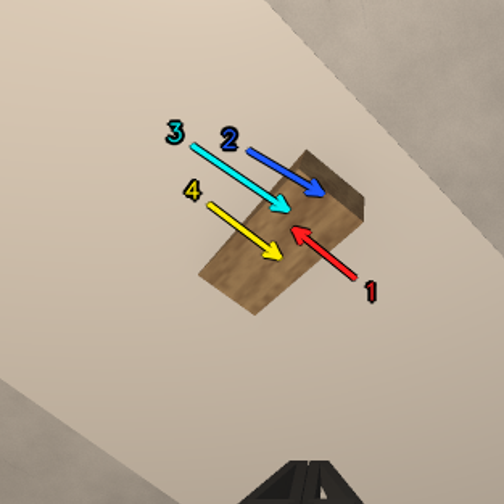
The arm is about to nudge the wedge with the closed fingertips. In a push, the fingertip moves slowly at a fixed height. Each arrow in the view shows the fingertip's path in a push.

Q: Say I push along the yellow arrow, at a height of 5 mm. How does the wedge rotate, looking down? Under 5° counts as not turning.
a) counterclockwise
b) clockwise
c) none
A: a
